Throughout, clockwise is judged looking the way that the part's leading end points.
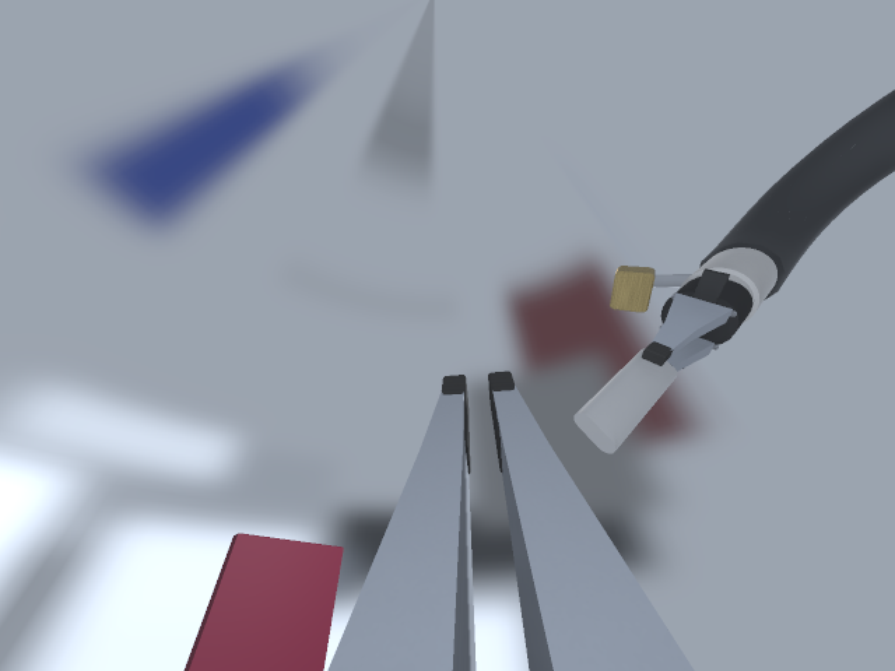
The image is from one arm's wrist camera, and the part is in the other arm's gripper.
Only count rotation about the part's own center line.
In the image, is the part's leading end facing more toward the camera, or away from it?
toward
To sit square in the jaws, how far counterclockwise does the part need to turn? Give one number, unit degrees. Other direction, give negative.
-25
